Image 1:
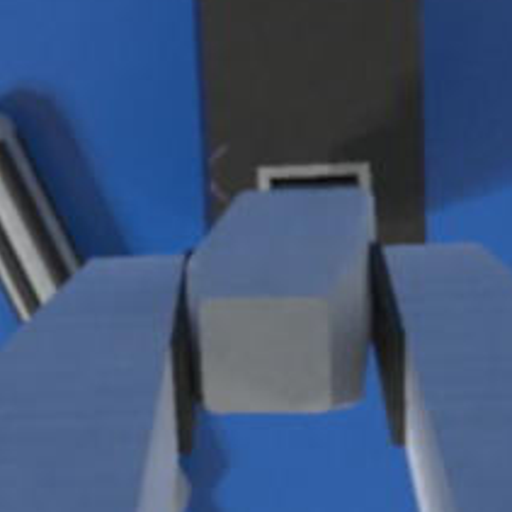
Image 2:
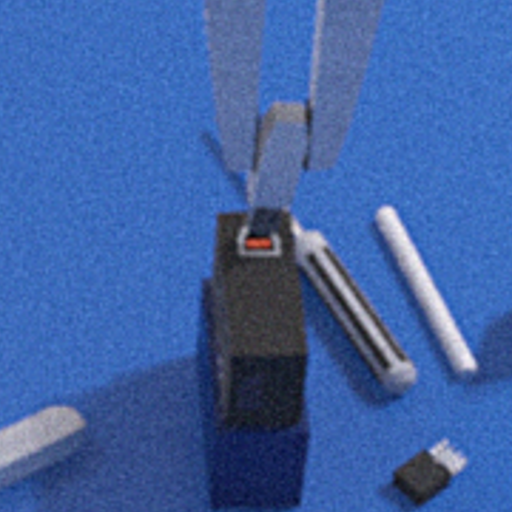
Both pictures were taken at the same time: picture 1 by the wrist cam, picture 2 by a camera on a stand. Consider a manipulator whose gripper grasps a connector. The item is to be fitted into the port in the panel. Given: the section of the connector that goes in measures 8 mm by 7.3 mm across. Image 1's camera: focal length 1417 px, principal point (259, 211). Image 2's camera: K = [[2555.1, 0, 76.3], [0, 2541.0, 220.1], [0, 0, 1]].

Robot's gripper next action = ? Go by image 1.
Tilt the connector's back end 6.2° right, pivoting on its tip. Shift the connector 1 mm toward the bottom of the picture. Then push it straight in.
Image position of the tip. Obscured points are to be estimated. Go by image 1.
(317, 223)
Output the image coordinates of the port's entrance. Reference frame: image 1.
(315, 216)
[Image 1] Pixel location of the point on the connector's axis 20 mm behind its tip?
(297, 273)
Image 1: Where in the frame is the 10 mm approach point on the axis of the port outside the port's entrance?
(319, 237)
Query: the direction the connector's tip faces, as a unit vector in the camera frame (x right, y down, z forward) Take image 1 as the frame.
[0.12, -0.18, 0.98]
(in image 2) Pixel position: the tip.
(260, 224)
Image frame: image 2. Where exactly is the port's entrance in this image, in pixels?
(258, 241)
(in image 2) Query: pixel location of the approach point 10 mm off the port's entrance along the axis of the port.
(261, 215)
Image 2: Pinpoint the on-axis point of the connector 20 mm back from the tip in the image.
(274, 173)
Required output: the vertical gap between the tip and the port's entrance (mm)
7
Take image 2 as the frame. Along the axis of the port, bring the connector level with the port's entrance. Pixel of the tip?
(259, 243)
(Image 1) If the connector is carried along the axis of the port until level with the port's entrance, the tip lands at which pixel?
(314, 209)
